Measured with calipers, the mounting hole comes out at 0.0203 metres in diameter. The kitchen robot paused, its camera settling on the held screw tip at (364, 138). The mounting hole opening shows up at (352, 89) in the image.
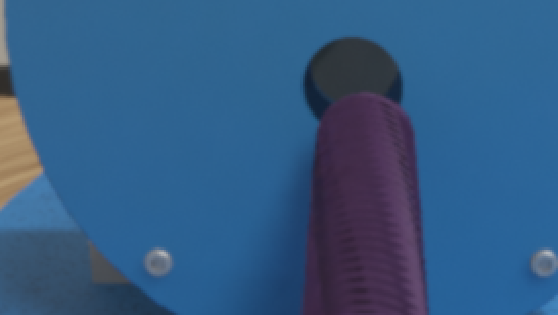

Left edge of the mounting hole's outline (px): (301, 89)
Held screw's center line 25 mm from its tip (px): (365, 195)
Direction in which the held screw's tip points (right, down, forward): [0.00, -0.58, 0.81]
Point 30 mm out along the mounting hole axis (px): (350, 116)
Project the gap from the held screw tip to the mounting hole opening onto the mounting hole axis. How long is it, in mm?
Hard to tell from nearly end-on: roughly 0 to 27 mm. A look from the side would settle it.
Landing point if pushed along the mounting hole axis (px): (364, 131)
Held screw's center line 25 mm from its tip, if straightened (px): (364, 166)
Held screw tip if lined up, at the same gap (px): (351, 95)
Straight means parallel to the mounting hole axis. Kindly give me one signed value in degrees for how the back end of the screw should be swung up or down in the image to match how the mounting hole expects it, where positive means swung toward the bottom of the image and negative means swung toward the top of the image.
-12°
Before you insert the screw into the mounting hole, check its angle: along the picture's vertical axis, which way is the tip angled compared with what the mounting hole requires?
Up
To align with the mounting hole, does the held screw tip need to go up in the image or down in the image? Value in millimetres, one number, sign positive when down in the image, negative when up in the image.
-8.3
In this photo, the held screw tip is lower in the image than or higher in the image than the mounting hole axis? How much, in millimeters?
8.3 mm lower
